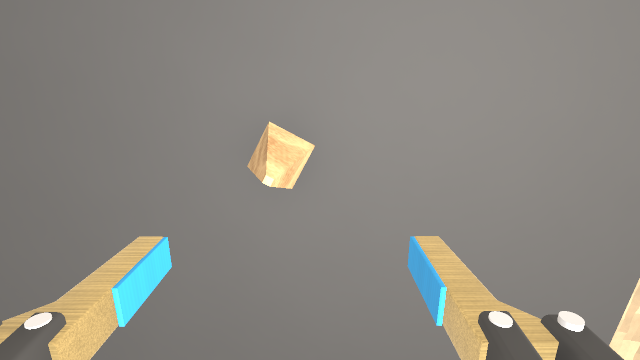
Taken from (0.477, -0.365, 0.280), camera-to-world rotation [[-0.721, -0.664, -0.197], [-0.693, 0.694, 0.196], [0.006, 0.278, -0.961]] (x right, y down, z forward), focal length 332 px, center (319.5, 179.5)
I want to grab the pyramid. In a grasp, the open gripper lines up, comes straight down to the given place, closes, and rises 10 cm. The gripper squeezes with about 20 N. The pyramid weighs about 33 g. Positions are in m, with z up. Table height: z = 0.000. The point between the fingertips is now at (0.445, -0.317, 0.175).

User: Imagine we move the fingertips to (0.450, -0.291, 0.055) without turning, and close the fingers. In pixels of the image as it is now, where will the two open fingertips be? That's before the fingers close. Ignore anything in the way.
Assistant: (214, 190) and (332, 190)

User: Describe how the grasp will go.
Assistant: A finger catches its edge, and pushes it aside.
